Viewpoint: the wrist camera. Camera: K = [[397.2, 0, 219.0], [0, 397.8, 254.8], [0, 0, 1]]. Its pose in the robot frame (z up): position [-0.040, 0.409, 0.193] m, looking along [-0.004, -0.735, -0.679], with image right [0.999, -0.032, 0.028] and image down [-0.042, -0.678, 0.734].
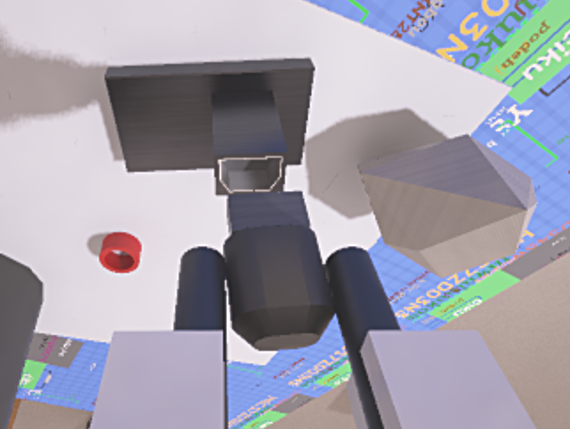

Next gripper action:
Swing the gripped part's tail end 12° closer to the camera, pivoting on its tip. Shift the gripped part 2.6 mm left and 12.3 mm farther from the camera. Then slide it straight in.

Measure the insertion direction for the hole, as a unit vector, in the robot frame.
[0.00, 0.00, -1.00]

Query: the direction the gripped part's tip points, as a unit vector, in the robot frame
[-0.05, 0.20, -0.98]

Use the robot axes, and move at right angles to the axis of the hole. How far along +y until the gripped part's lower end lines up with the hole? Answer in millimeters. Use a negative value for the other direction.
-12.5
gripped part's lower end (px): (262, 207)
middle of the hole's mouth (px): (250, 175)
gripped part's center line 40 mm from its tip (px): (283, 325)
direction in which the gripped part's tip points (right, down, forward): [-0.09, -0.85, 0.52]
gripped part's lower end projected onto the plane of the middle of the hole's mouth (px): (253, 147)
